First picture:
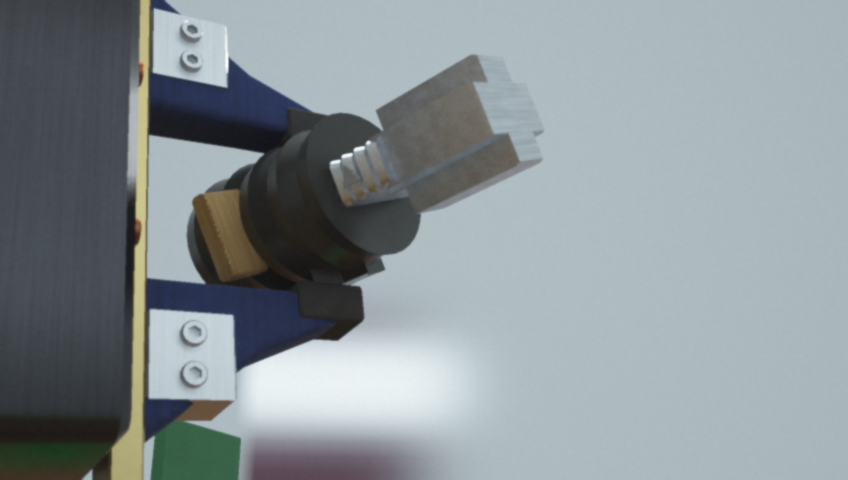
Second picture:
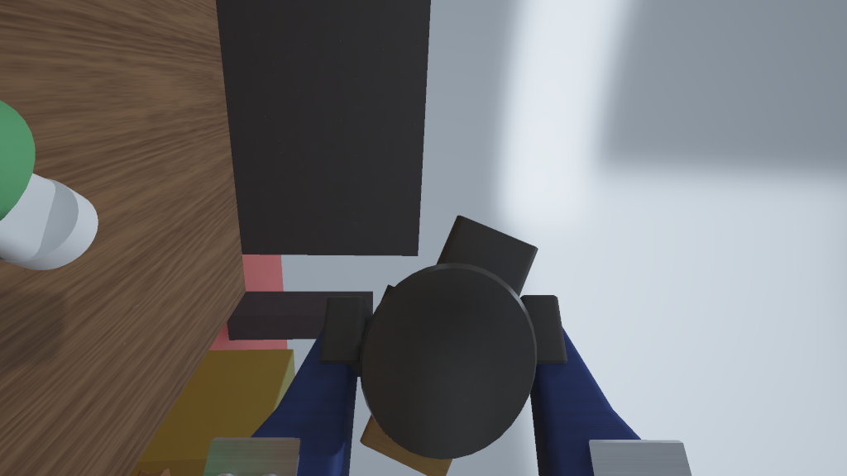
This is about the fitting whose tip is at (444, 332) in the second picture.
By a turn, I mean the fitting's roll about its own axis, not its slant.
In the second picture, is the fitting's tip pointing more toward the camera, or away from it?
away

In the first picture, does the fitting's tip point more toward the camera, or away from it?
toward

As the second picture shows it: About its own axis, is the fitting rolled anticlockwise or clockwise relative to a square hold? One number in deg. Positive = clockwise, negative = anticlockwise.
24
